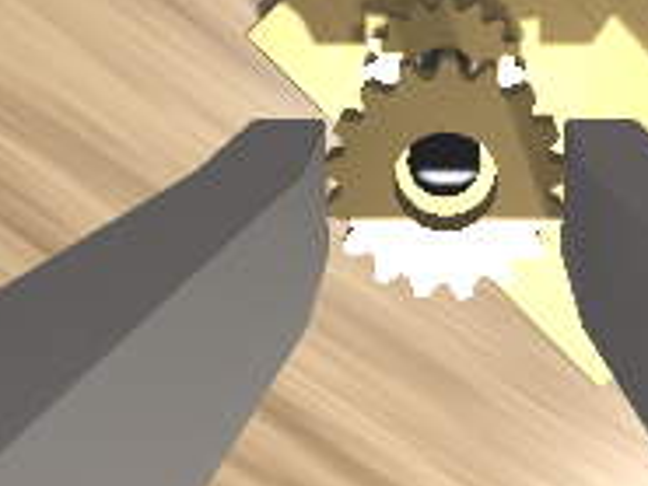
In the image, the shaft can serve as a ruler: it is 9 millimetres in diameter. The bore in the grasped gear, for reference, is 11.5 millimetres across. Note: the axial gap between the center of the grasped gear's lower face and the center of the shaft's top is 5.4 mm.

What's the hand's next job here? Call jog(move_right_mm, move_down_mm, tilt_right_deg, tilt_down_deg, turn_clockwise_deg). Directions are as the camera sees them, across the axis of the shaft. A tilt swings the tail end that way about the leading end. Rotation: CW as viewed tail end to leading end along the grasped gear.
jog(-0.2, 0.7, 0, 0, 0)
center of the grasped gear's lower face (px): [445, 167]
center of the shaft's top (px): [444, 161]
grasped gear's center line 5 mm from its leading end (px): [445, 178]
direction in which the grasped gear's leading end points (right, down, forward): [0.00, -0.21, 0.98]
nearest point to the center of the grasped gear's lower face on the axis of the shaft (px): [444, 172]
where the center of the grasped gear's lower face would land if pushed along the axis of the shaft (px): [445, 156]
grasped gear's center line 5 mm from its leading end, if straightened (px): [445, 178]
